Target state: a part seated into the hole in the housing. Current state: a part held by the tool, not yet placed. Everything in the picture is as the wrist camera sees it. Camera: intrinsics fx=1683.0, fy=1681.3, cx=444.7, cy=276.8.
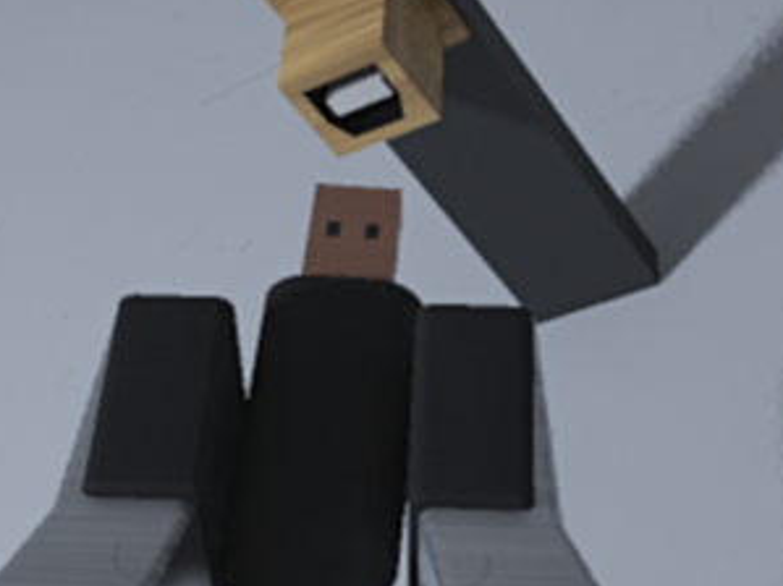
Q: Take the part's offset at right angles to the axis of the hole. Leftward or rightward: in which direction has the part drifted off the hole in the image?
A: Rightward
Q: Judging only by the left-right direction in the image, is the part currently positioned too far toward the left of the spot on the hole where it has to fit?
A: No
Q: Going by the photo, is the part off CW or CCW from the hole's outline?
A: It's off 30.7° CW.
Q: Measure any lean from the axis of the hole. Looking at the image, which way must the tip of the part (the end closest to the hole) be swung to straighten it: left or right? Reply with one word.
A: left
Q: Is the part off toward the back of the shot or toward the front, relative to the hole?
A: Toward the front
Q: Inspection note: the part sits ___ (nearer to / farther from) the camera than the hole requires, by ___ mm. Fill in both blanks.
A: Nearer to, 0.7 mm
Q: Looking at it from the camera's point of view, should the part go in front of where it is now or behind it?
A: behind
